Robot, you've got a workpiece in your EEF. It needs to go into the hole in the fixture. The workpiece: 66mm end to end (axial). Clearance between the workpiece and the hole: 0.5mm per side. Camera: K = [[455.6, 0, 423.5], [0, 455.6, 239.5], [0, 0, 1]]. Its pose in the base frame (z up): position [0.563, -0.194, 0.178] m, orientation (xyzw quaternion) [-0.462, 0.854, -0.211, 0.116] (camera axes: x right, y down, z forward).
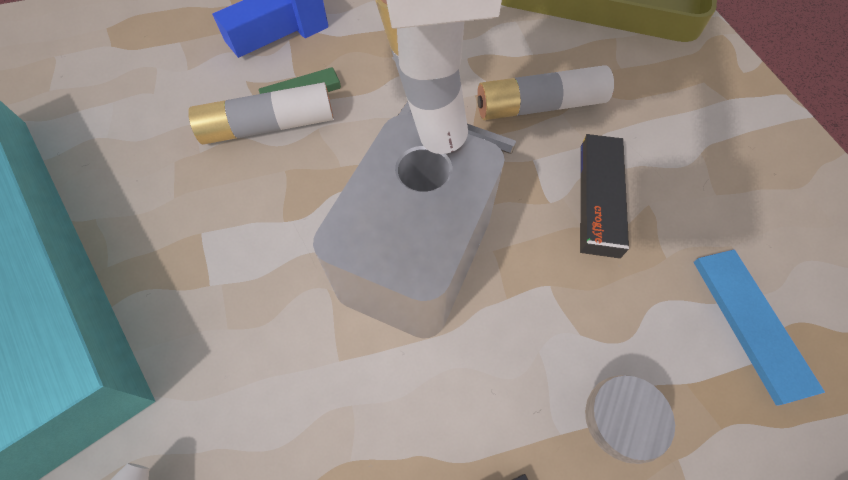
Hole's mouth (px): (423, 168)
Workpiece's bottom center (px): (443, 133)
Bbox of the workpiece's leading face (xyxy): [420, 113, 468, 154]
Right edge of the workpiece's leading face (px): (468, 131)
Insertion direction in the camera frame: [0.00, 0.47, 0.88]
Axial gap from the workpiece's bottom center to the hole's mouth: 1.8 mm
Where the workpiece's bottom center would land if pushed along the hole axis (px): (443, 136)
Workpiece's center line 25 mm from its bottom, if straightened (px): (446, 82)
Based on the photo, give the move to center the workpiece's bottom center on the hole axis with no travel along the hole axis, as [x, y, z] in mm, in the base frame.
[-8.3, 14.5, 0.0]
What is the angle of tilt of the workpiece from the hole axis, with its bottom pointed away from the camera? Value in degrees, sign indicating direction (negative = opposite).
6
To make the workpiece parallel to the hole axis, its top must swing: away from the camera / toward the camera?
Away
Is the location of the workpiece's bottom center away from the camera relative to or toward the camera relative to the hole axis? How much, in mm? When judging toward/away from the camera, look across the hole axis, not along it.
Away, 15.1 mm
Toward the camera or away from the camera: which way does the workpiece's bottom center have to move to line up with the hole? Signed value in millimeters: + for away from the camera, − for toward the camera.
-15.1
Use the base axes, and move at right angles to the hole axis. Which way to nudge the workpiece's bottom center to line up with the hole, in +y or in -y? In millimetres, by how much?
+y, 14.5 mm
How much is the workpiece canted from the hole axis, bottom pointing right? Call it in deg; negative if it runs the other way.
10
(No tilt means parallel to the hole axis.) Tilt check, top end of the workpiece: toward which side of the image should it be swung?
Right
